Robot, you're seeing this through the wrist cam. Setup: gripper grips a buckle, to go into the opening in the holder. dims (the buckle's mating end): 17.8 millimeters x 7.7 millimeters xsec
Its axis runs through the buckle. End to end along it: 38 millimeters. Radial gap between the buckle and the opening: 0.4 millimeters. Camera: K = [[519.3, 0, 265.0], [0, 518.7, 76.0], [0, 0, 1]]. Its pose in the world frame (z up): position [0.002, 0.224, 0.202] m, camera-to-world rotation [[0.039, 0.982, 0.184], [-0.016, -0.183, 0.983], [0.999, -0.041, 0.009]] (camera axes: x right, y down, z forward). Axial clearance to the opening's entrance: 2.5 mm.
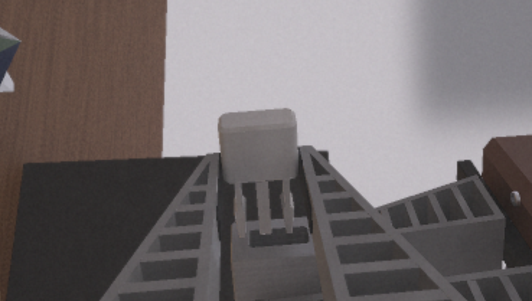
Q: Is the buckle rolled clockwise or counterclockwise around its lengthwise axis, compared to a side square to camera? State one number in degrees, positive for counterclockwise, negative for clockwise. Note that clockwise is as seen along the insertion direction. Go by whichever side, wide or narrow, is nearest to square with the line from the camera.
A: 0.0
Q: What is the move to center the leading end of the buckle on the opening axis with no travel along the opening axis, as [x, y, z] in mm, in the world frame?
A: [0.2, -1.8, 3.8]
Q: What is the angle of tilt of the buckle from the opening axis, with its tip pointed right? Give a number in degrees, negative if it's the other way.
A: 0.3
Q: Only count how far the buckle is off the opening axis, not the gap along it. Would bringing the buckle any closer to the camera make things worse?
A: No
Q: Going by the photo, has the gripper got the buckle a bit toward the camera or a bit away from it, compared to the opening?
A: A bit away from the camera, 1.9 mm.
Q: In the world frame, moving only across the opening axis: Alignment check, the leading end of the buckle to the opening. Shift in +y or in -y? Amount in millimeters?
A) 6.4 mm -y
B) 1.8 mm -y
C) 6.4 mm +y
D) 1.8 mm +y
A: B
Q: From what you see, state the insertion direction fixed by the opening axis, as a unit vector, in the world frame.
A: [0.99, 0.16, 0.02]
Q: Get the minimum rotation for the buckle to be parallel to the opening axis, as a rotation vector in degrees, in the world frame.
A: [0, 0, -4]
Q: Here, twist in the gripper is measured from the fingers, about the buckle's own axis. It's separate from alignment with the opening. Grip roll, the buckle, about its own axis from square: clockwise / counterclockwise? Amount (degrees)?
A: 0.0 degrees
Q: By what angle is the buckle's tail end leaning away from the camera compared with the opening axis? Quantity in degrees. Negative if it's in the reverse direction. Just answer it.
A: -4.4
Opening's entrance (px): [278, 236]
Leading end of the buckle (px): [265, 226]
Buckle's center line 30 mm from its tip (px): [258, 143]
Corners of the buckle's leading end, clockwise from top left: [239, 220], [289, 216], [292, 233], [239, 237]
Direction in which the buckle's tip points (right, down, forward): [0.06, 0.91, 0.41]
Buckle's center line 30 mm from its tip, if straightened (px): [259, 139]
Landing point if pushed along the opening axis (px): [265, 233]
